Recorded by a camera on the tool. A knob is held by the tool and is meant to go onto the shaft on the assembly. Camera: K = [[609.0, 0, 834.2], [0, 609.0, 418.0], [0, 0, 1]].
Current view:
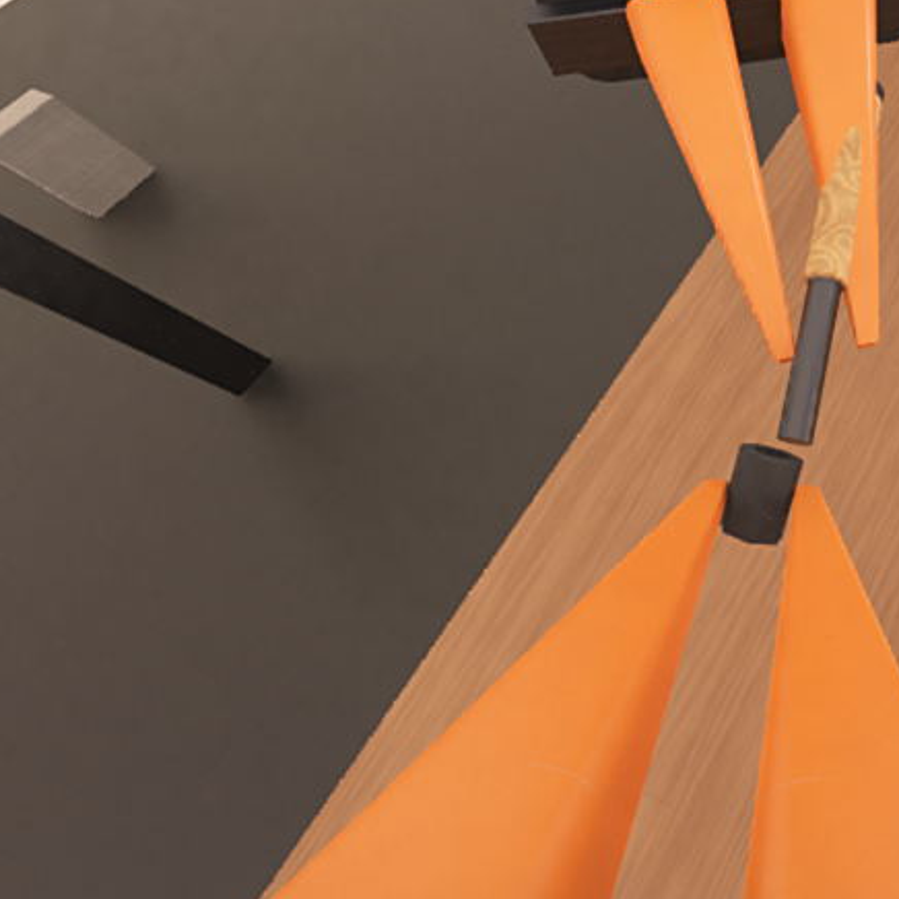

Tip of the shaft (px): (794, 441)
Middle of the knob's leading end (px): (772, 452)
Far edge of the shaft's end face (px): (793, 444)
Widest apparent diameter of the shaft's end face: 37 px
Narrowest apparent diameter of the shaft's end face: 6 px
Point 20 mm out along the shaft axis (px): (778, 523)
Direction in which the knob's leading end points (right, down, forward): [0.27, -0.95, -0.12]
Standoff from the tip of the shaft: 3.8 mm
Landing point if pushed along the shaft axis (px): (775, 437)
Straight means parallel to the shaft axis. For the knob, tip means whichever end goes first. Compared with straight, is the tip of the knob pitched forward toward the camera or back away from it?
The tip is pitched forward toward the camera.
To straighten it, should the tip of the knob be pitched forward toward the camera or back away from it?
The tip should be pitched back away from the camera.
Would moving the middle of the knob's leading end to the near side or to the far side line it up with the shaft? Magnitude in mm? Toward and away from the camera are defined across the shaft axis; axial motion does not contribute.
Unclear from this view: probably between 8.0 mm to the near side and 4.0 mm to the far side. A closer look or another angle would help.
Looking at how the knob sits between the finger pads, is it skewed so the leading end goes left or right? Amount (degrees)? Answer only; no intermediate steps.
Right, 12°
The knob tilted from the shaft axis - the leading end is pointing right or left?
Right
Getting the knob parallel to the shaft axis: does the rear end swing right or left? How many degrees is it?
Right, 4°
